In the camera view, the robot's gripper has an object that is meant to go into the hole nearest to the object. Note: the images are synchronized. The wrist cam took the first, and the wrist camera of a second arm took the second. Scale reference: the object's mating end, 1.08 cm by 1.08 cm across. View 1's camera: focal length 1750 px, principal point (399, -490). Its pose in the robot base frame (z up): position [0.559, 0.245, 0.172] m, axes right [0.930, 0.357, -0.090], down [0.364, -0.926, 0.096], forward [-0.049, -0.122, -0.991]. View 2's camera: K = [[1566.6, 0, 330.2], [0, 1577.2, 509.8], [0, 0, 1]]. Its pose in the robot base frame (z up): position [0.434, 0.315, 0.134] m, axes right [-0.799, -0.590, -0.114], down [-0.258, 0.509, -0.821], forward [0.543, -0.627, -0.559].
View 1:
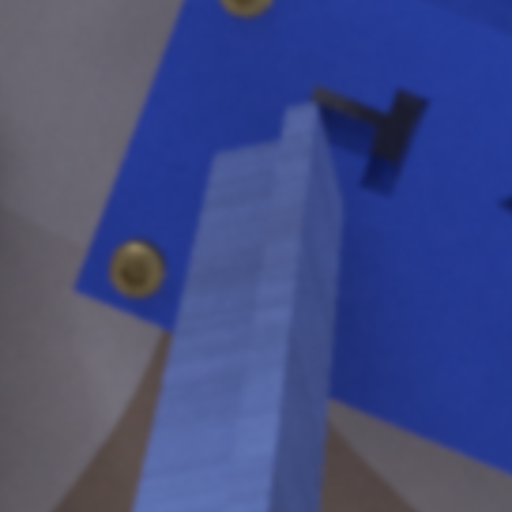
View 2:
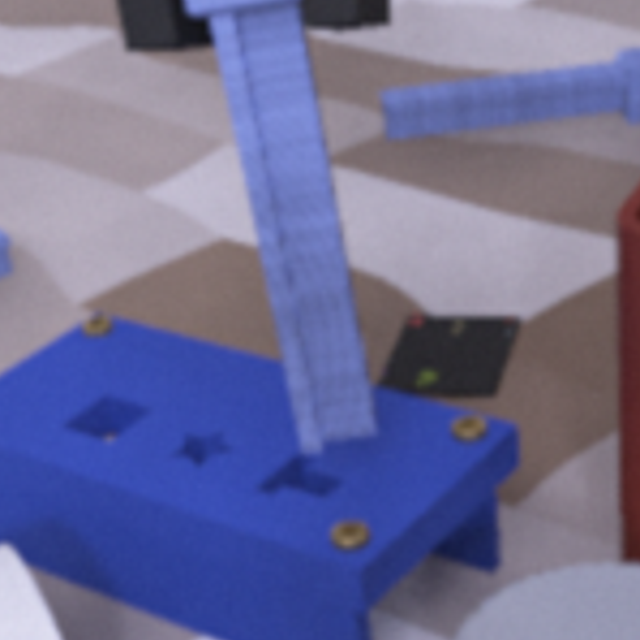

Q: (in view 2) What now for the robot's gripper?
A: Swing the object's rear end 3° right and 4° toward the camera, pivoting on its tip. Roll it 34° clockwise, as seen from its rear end. Shift the object 6 mm left and 3 mm away from the camera. Then push it straight in.
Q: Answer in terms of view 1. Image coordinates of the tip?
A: (275, 165)
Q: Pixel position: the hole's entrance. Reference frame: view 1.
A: (358, 128)
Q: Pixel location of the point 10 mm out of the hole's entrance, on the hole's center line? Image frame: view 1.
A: (346, 175)
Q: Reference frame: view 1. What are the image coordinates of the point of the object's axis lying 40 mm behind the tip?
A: (231, 445)
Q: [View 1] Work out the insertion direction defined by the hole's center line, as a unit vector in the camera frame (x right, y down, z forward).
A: [0.09, -0.10, 0.99]
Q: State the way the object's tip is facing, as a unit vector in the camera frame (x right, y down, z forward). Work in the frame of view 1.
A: [0.01, -0.14, 0.99]
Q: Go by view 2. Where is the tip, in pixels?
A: (340, 431)
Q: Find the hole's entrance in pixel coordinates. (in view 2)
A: (305, 480)
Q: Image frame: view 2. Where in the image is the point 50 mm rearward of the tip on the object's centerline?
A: (275, 100)
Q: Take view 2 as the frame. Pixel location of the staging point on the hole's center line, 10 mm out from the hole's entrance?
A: (296, 424)
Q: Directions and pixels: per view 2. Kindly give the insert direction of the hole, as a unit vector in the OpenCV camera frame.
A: [0.11, 0.82, 0.56]
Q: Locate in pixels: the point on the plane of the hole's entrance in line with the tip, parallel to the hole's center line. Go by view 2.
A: (347, 483)
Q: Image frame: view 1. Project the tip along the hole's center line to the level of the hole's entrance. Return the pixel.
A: (290, 122)
